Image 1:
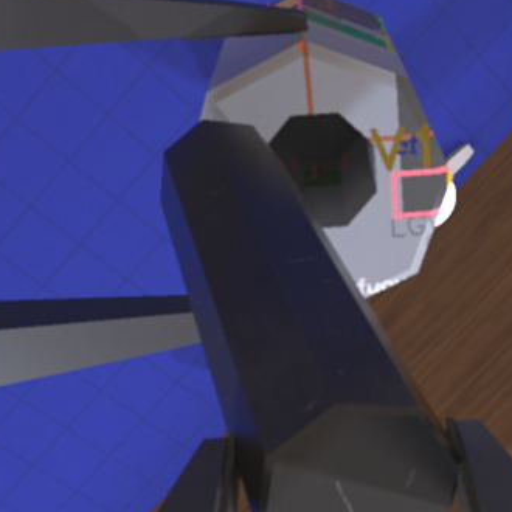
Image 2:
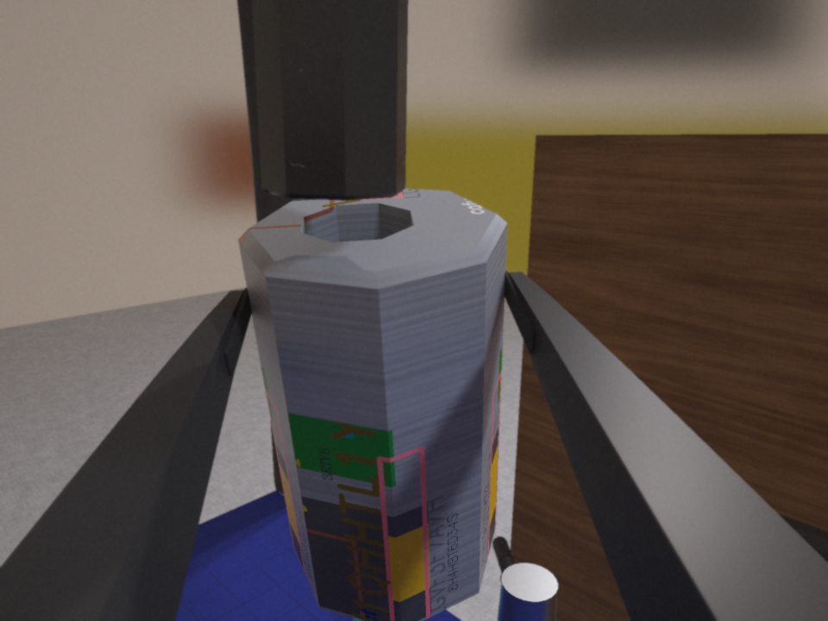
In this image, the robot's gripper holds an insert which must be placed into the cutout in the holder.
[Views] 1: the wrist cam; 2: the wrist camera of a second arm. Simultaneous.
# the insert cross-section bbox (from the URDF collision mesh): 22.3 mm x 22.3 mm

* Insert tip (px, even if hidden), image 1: [221, 181]
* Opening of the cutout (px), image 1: [319, 172]
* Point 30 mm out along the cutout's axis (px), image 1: [322, 217]
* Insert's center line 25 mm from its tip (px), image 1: [242, 228]
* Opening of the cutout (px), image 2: [357, 221]
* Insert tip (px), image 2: [335, 192]
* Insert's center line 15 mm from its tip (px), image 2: [333, 98]
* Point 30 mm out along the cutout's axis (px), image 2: [344, 63]
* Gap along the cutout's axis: 11.5 mm
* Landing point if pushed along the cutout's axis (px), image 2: [341, 256]
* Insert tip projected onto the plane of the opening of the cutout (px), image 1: [224, 165]
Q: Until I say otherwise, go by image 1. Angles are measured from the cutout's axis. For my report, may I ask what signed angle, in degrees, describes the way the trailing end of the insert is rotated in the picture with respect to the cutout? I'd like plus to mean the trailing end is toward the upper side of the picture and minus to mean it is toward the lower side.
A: -3°
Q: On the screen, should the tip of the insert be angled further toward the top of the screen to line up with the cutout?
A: No
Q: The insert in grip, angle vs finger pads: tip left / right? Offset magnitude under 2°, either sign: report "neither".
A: Left
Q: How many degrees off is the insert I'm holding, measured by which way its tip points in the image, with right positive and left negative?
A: -11°
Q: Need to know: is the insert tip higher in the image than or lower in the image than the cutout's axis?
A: Higher
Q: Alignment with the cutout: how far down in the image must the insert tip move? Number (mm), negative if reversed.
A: 1.8
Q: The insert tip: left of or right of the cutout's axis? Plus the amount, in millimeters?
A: 18.5 mm left
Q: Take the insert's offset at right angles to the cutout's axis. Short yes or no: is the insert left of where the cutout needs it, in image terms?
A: Yes
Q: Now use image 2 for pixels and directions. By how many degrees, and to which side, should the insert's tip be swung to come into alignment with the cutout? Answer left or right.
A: 4 degrees, right
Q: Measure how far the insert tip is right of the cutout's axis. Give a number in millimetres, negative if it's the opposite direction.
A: -3.5
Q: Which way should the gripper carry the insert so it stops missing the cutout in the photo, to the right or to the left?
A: It should carry it to the right.
